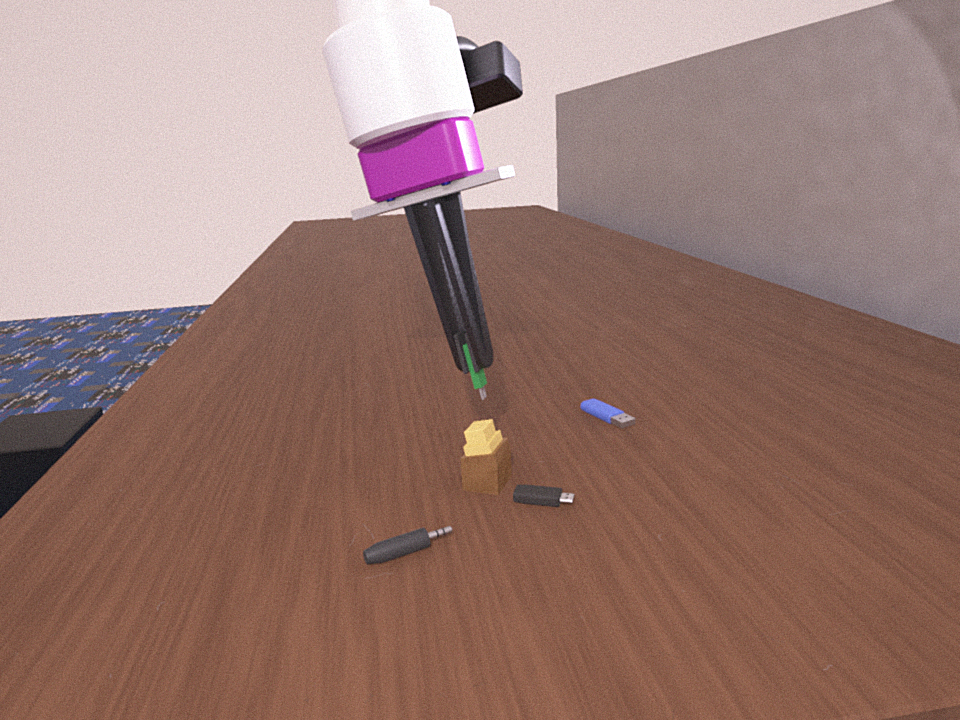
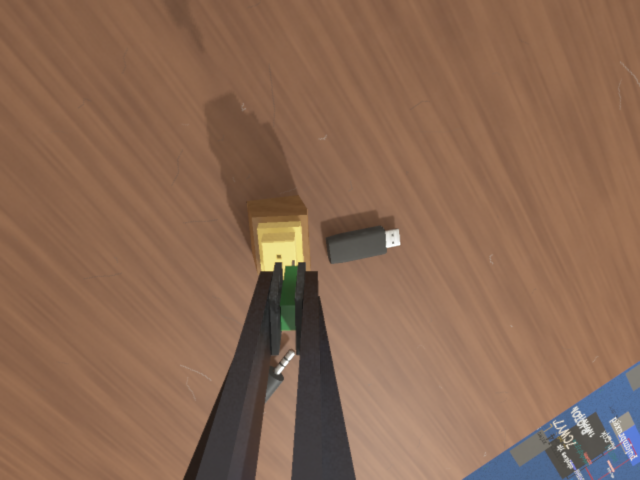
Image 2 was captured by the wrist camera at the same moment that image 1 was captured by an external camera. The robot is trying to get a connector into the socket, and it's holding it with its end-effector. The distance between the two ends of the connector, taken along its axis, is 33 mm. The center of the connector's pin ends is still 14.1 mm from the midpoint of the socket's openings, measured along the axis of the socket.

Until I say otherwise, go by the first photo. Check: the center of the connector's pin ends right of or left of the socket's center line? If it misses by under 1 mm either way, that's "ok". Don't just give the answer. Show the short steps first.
Tip at (484, 398), socket at (478, 425)
Gap along the axis ≈ 14.1 mm
Pushed straight in, it lands at (490, 421)
Its miss has a component of 13.0 px right
Scale that way ≈ 1.75 px/mm
Offset = 13.0 / 1.75 = 7.4 mm
=> Right

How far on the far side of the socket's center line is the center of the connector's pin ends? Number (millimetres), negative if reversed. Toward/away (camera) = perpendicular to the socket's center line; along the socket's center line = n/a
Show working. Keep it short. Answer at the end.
The first photo: tip at (484, 398), socket at (478, 425)
The second photo: tip at (293, 266), socket at (279, 261)
Let g be the gap along the axis, d the offset away from the first photo's camera, and s the offset to the right in the first photo
s ≈ 7.4 mm
In the first photo it looks 13.8 mm out along the axis: 0.95 g + 0.3 d = 13.8
In the second photo it looks 1.0 mm out along the axis: 0.43 g - 0.71 d - 0.56 s = 1.0
Solving: g = 14.1 mm, d = 1.3 mm
=> +1.3

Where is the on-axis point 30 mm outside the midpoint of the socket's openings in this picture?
(464, 376)

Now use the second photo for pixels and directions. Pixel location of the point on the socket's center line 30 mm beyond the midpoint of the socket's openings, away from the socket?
(272, 302)

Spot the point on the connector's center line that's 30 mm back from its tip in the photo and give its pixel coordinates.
(288, 312)

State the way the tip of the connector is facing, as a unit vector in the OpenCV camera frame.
[0.00, -0.39, 0.92]

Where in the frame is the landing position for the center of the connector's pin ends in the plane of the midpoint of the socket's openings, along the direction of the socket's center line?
(295, 249)
